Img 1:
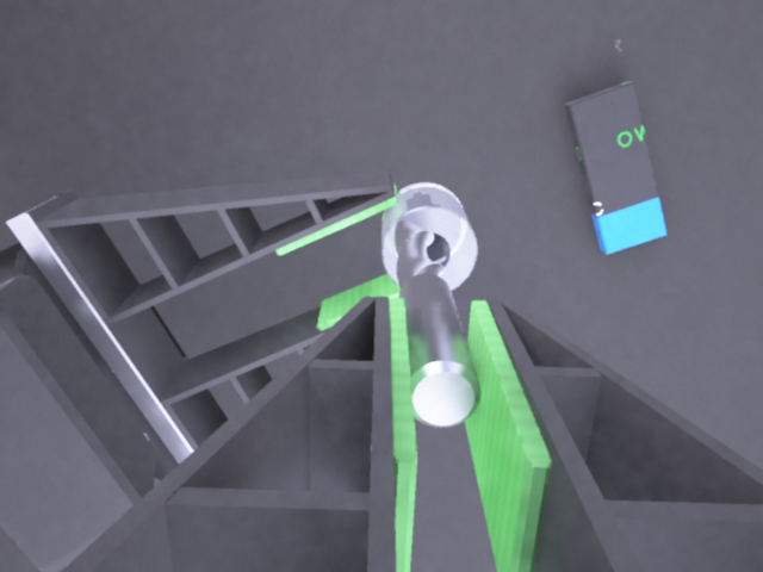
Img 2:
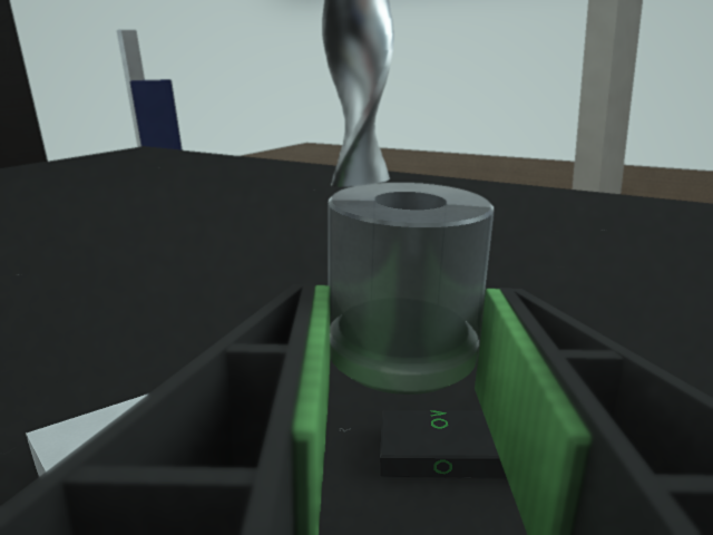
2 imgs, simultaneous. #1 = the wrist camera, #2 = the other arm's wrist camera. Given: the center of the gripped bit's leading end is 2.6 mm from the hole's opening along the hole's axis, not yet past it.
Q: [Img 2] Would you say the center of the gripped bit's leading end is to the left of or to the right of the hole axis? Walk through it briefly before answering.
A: Leading end at (361, 182), hole at (410, 200)
Gap along the axis ≈ 2.6 mm
Pushed straight in, it lands at (360, 201)
Its miss has a component of 49.7 px to the left
Scale that way ≈ 7.62 px/mm
Offset = 49.7 / 7.62 = 6.5 mm
Answer: Left
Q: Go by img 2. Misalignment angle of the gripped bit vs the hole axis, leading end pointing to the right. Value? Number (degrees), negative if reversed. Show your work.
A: Leading end at (361, 182)
20 mm back along its center line: (357, 11)
If it were straight, that would be at (365, 11)
The difference has a component of 7.9 px to the left
At about 8.61 px/mm, that's 7.9 / 8.61 = 0.9 mm
Its back end leans asin(0.9 / 20) = 3° that way, so its leading end points to the right
Answer: 3
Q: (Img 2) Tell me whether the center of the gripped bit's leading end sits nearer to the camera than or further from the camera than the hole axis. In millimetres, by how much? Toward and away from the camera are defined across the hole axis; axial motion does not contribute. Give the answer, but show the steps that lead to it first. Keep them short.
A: Img 2: leading end at (361, 182), hole at (410, 200)
Img 1: leading end at (413, 233), hole at (429, 253)
Let g be the gap along the axis, d the offset away from img 2's camera, and s the offset to the right in img 2
s ≈ -6.5 mm
In img 2 it looks 2.0 mm out along the axis: 0.97 g + 0.25 d + 0.01 s = 2.0
In img 1 it looks -2.7 mm across the axis (right is positive): 0.99 d + 0.14 s = -2.7
Solving: g = 2.6 mm, d = -1.8 mm
Answer: Nearer, 1.8 mm
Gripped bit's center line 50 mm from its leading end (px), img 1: (430, 326)
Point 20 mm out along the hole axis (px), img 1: (436, 287)
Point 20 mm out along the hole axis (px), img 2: (419, 37)
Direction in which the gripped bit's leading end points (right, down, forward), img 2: [0.02, 0.94, 0.34]
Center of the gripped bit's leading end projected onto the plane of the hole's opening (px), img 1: (412, 229)
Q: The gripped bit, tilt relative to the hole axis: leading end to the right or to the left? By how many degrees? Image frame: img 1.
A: Left, 1 deg
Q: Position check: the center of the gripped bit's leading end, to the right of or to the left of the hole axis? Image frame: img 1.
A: Left
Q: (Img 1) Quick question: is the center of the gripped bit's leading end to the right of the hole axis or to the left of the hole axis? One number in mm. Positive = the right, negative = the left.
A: -2.9
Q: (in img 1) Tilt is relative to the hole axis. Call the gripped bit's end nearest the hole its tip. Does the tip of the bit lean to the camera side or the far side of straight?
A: It leans to the far side, by 3°.
